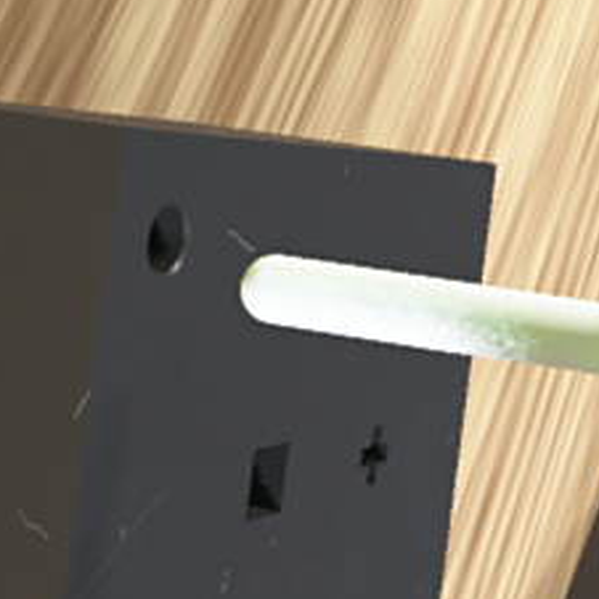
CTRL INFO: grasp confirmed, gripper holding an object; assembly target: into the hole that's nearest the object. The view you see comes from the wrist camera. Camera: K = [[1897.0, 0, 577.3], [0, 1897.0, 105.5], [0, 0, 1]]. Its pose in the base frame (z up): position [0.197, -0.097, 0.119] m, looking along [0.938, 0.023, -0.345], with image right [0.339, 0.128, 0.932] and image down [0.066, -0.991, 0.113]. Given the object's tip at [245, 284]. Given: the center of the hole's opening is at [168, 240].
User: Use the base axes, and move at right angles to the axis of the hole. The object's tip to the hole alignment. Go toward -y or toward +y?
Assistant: +y
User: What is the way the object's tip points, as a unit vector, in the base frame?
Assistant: [-0.04, -0.01, -1.00]
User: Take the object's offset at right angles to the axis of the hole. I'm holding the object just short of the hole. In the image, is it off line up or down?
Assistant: down
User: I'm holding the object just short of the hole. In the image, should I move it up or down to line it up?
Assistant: up
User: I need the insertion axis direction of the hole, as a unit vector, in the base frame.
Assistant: [0.00, 0.00, -1.00]
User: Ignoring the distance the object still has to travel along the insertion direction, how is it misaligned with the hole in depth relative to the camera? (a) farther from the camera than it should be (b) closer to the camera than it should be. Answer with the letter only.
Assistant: b
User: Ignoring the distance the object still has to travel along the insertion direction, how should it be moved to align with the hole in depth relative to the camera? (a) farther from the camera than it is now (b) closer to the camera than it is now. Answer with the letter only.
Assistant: a
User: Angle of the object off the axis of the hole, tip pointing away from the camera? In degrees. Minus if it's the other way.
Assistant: -2
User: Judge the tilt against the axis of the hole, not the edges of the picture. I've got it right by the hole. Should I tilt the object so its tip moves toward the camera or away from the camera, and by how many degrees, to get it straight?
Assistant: Tip away from the camera, 2°
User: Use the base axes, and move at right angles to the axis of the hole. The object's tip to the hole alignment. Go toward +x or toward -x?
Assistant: +x
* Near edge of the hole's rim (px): [150, 237]
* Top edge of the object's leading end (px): [248, 269]
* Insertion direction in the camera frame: [-0.93, -0.11, 0.34]
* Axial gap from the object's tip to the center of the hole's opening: 9.4 mm
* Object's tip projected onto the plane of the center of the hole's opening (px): [137, 266]
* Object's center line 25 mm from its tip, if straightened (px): [558, 336]
